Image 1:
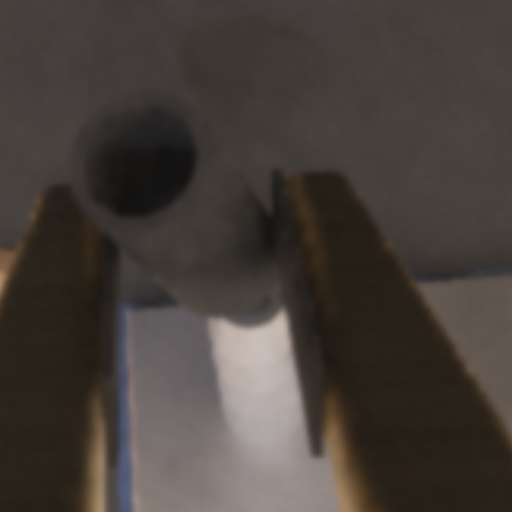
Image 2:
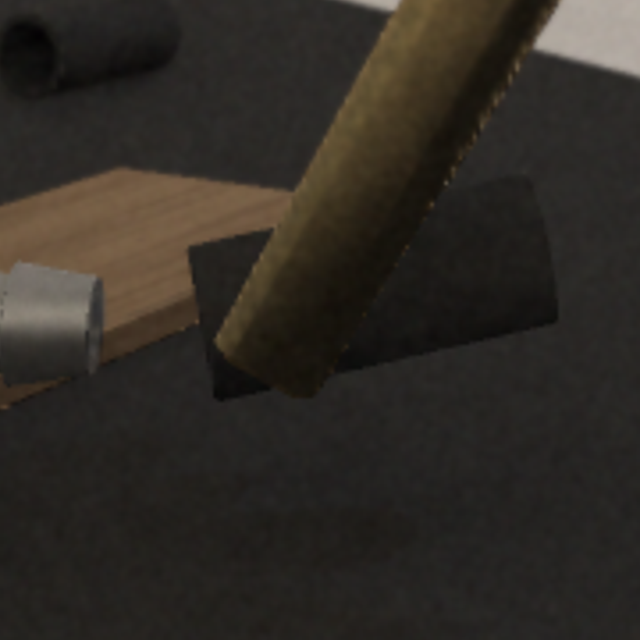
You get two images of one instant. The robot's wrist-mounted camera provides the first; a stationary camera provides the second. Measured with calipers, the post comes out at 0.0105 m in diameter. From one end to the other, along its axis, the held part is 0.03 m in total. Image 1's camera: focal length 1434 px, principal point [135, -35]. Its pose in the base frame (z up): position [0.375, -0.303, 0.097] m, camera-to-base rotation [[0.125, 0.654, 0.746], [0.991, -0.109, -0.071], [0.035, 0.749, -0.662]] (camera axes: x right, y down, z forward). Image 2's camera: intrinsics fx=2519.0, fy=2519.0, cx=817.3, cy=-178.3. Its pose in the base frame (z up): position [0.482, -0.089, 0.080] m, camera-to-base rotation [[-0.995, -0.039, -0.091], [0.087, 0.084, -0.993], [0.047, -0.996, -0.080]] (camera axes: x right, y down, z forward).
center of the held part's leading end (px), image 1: [222, 256]
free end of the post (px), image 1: [249, 295]
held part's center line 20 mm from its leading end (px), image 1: [170, 196]
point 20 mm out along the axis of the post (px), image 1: [236, 200]
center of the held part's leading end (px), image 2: [200, 324]
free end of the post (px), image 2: [95, 325]
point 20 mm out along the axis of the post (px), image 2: [331, 330]
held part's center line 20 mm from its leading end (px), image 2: [428, 273]
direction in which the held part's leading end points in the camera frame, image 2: [-0.95, 0.18, -0.26]
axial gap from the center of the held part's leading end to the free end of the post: 8.5 mm
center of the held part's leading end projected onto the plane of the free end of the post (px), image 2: [100, 322]
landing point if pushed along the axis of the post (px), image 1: [228, 294]
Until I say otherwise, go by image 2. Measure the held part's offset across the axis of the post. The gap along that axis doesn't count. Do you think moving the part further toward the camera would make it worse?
No
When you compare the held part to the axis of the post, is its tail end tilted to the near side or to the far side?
far side
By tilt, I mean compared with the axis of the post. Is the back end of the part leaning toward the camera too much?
No
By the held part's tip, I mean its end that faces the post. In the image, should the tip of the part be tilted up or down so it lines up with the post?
up
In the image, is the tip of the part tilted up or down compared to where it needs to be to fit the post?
down
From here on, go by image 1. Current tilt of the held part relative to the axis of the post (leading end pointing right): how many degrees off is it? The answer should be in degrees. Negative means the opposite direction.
12
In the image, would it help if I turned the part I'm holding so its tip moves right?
No
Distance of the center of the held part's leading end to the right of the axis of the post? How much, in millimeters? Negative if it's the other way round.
-2.3
